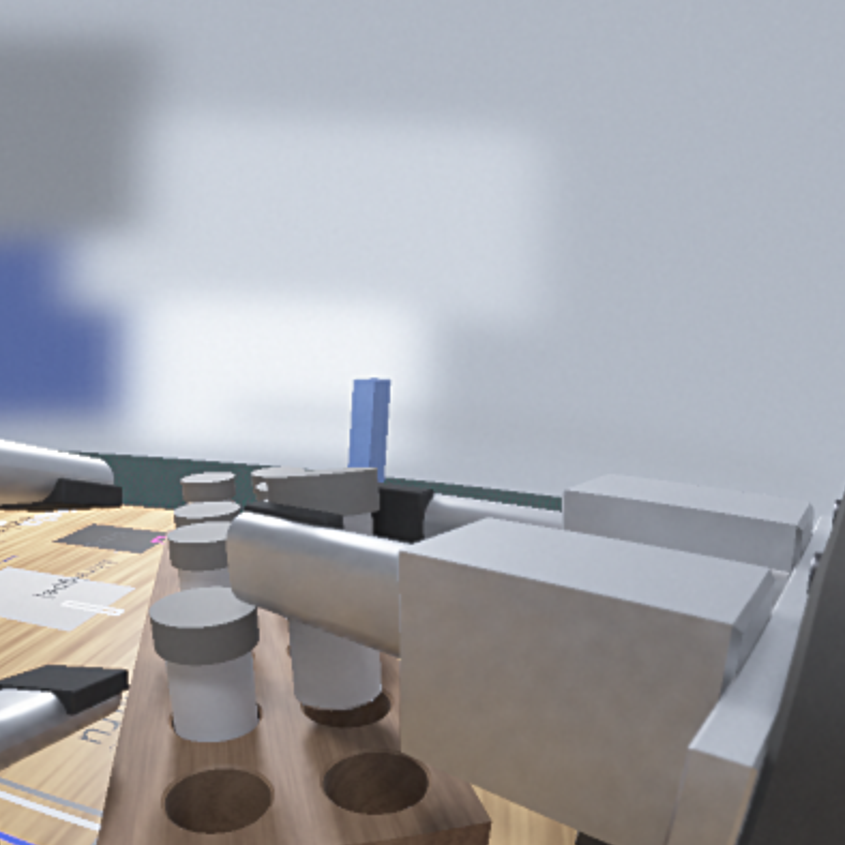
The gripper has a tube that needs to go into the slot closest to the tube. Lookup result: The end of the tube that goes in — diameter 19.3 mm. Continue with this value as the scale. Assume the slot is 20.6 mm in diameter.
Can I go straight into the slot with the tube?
Not yet. Swing the tube's back end 2 degrees right and 8 degrees closer to the camera, pivoting on its tip. Move the tube 2.0 mm right and 5.7 mm farther from the camera. Then push it straight in.

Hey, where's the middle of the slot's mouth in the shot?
(347, 702)

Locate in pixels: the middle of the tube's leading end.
(338, 695)

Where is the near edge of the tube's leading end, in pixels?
(337, 710)

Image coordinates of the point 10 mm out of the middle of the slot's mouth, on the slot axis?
(346, 664)

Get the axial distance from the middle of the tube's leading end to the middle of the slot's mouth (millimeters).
5.4

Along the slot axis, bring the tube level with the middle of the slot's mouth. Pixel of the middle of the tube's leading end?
(338, 715)

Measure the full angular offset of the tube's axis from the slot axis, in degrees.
8
